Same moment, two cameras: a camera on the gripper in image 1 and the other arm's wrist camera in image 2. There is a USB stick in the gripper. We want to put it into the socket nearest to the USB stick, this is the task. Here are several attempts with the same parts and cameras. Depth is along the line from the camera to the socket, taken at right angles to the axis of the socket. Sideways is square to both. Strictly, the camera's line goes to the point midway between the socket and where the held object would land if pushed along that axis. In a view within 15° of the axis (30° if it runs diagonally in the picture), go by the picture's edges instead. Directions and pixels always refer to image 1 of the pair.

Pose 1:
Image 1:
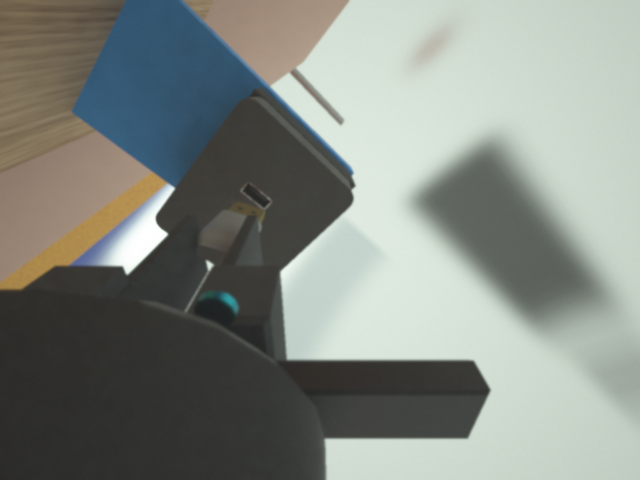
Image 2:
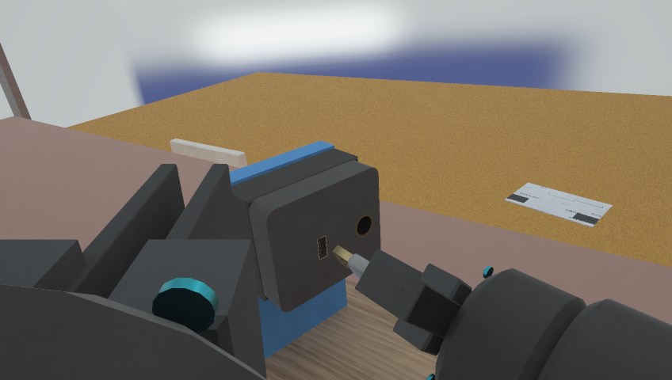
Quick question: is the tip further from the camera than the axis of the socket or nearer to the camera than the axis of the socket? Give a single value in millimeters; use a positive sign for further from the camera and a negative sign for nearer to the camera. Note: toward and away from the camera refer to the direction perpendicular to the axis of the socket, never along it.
1.8

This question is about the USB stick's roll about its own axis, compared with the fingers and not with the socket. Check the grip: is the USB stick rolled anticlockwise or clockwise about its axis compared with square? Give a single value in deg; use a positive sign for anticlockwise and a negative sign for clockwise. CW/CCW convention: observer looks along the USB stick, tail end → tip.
-17

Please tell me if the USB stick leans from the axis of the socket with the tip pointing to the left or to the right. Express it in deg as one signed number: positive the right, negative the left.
5

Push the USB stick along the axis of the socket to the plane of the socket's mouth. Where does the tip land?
[255, 199]

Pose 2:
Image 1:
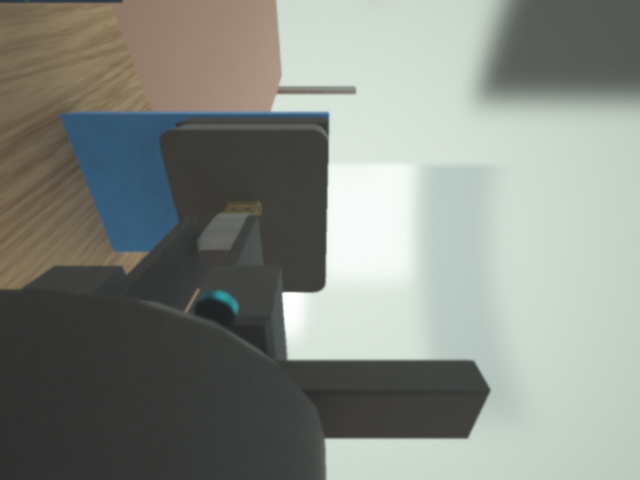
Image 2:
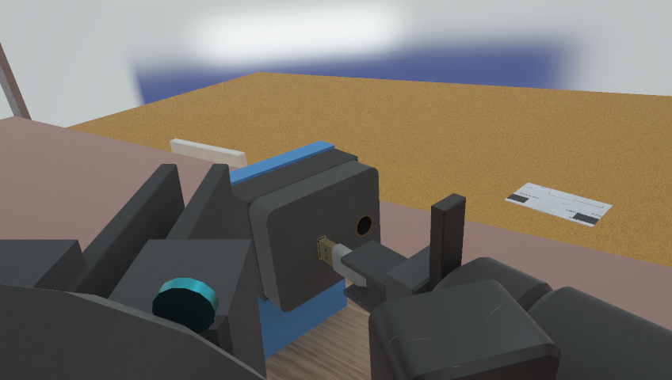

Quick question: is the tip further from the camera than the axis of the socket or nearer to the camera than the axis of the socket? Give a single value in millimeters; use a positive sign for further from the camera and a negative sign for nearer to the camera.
0.0

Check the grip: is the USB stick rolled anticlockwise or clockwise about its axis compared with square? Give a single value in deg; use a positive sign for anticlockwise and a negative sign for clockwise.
0

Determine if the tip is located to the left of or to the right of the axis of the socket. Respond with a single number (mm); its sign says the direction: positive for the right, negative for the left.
0.0

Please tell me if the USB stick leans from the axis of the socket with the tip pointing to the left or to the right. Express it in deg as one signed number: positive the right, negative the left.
0

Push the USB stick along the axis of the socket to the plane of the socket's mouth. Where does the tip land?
[244, 208]
